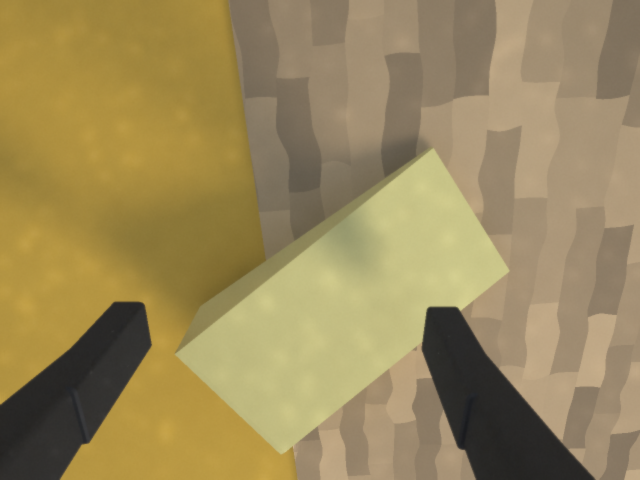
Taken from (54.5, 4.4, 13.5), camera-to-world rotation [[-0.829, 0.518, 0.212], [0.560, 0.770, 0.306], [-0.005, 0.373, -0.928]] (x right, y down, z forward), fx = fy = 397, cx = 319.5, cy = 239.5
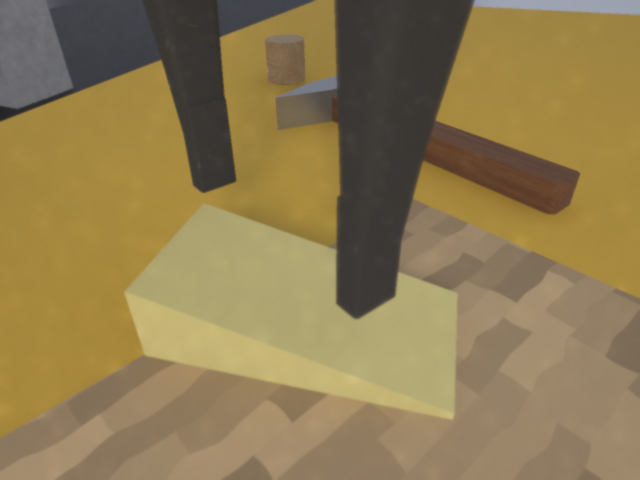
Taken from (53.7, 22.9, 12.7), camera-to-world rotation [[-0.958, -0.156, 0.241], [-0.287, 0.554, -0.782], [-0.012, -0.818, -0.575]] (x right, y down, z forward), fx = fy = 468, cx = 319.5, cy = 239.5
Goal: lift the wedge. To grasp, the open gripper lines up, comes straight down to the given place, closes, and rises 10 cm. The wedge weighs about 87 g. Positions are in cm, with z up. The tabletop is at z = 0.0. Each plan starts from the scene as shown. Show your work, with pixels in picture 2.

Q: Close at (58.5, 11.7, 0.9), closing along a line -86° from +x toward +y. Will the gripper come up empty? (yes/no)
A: Open fingertips: (245, 418) and (315, 245)
Their height above the table: 0.9 cm
Way in: clear.
The fingers overlap it by 1.1 cm from their tips.
Width at the pads: 5.5 cm
Once gripped, the pads press on it head-on.
Weight: about 87 g
Center of mass: (272, 299), 0.7 cm horizontally from the middle of where it's gripped
The pads can hold that.
Answer: no

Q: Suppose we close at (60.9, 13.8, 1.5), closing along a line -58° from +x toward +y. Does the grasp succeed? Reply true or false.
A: Open fingertips: (189, 254) and (201, 450)
Their height above the table: 1.5 cm
Way in: a finger hits the wedge at (192, 223).
Answer: false
